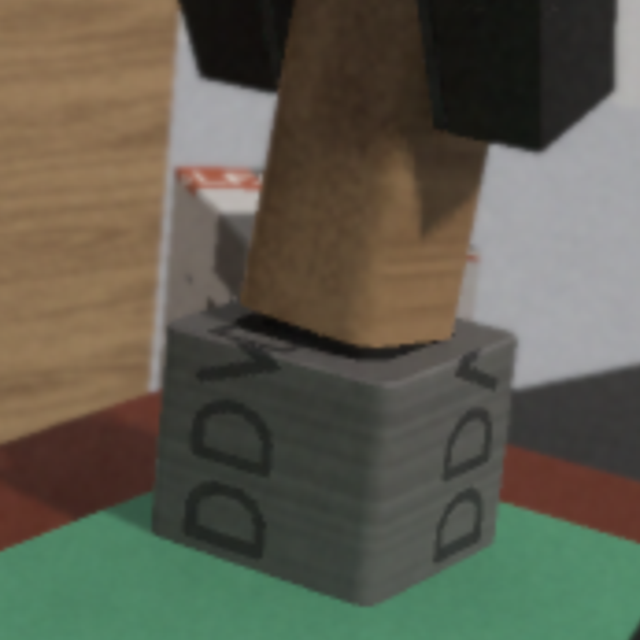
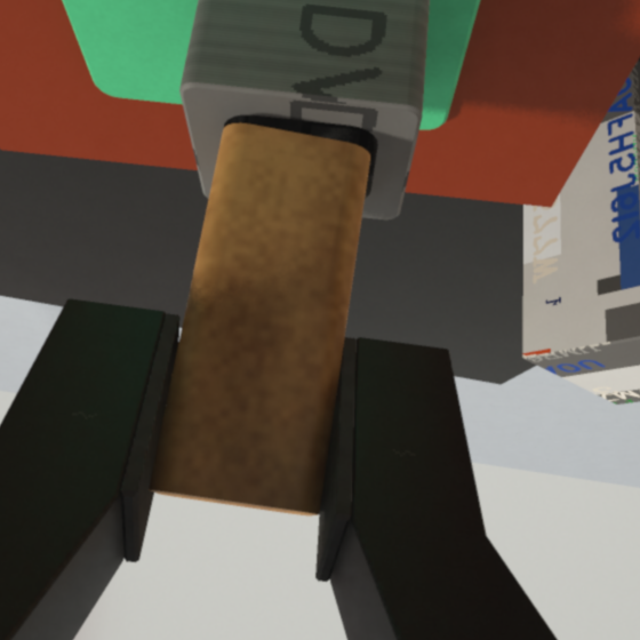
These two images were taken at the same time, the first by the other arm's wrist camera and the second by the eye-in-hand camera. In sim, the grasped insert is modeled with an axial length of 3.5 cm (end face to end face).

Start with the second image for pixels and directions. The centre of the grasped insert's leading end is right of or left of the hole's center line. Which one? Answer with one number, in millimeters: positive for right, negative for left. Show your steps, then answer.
Tip at x=293, y=165, hole at x=301, y=161
Gap along the axis ≈ 1.1 mm
Pushed straight in, it lands at x=295, y=156
Its miss has a component of 6.6 px left
Scale that way ≈ 9.37 px/mm
Offset = 6.6 / 9.37 = 0.7 mm
=> -0.7
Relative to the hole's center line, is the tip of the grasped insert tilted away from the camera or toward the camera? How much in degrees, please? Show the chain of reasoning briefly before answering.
If it were straight, the grasped insert would be seen about 59° from end-on
It's seen about 65° from end-on
Its rear end leans 65 - 59 = 6° away from the camera, so its tip points toward the camera
=> toward, 6°
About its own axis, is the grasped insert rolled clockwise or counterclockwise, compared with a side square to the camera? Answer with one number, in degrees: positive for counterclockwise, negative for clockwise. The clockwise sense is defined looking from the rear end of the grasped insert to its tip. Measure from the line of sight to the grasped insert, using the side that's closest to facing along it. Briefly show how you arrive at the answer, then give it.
Across its tip, its midline runs from x=223, y=152 to x=363, y=178
Square to the camera, that would run from x=223, y=152 to x=363, y=178
So it's rolled about 0°
=> 0
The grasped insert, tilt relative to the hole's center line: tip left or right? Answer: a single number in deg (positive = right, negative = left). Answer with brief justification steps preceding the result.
Tip at x=293, y=165
30 mm back along its center line: x=243, y=450
If it were straight, that would be at x=255, y=447
The difference has a component of 11.5 px left
At about 10.79 px/mm, that's 11.5 / 10.79 = 1.1 mm
Its rear end leans asin(1.1 / 30) = 2° that way, so its tip points right
=> +2
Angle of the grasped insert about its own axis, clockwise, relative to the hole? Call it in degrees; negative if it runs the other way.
+5
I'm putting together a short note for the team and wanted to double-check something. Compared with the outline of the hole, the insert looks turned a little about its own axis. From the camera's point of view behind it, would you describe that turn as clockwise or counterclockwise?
Clockwise
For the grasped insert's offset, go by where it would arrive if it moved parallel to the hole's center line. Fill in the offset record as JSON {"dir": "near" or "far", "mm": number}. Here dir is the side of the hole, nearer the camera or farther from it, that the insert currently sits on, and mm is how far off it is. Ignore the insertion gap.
{"dir": "near", "mm": 0.9}
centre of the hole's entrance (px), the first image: x=344, y=327
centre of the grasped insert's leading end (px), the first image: x=345, y=319
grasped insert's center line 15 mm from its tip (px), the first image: x=377, y=154
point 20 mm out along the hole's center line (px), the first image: x=365, y=107
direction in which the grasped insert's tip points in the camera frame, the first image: [-0.16, 0.97, 0.19]
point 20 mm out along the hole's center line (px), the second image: x=278, y=337
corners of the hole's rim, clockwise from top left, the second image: x=220, y=111, x=380, y=128, x=369, y=204, x=233, y=190
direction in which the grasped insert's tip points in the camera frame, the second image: [0.14, -0.94, 0.31]
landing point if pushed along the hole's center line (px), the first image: x=344, y=331
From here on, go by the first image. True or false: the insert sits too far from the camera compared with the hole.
False
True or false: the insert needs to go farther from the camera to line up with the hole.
True
